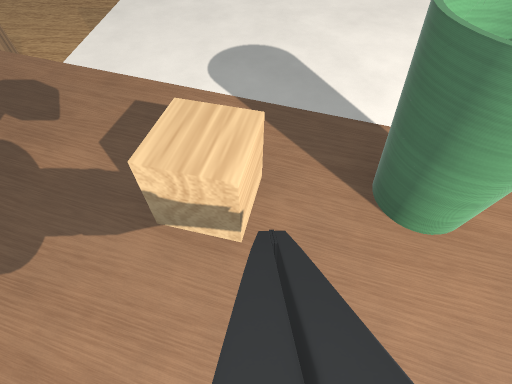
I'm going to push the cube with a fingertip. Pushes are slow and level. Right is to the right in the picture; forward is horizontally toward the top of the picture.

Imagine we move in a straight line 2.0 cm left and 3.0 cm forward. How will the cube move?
It slides along with almost no turn.

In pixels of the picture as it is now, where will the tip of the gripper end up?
(229, 189)

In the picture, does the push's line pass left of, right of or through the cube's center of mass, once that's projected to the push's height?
Through it

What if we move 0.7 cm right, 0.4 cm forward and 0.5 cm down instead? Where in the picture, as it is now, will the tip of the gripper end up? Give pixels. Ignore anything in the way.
(285, 240)
